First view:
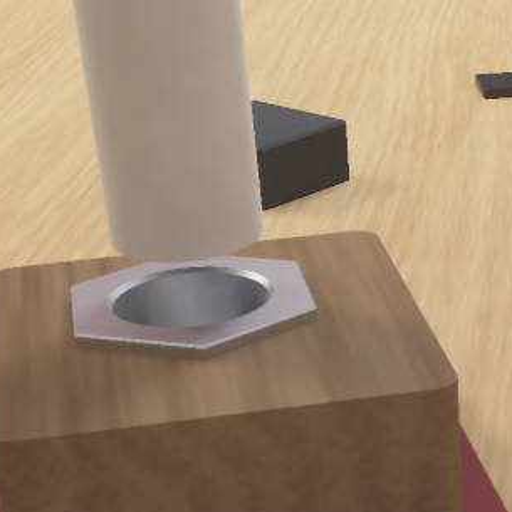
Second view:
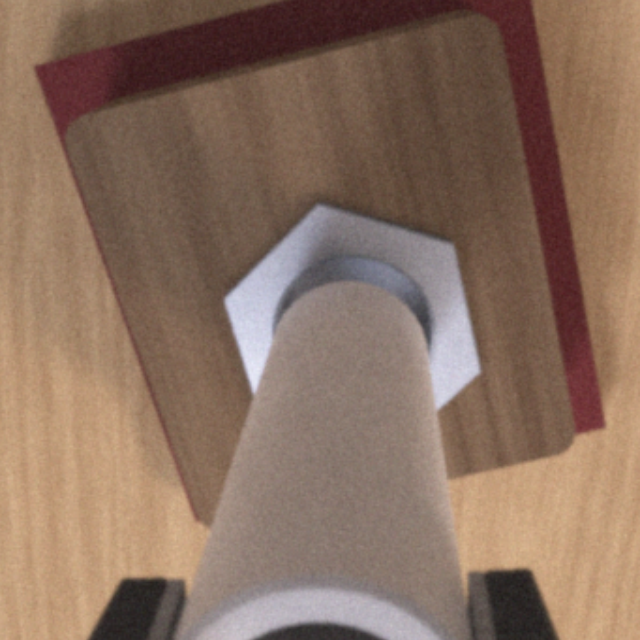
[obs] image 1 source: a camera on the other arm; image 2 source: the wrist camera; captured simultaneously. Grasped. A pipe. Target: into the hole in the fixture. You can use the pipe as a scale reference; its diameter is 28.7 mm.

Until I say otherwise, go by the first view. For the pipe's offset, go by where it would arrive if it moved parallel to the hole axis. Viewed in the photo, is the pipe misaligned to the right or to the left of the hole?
Right
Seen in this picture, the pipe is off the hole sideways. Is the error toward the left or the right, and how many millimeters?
Toward the right, 0.8 mm
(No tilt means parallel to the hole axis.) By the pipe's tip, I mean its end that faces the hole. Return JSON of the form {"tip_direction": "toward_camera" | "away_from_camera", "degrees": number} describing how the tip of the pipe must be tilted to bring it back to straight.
{"tip_direction": "toward_camera", "degrees": 2}
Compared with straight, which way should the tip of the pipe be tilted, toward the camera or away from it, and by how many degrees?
Toward the camera, 2°
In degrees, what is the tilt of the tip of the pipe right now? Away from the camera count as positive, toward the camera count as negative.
+2°
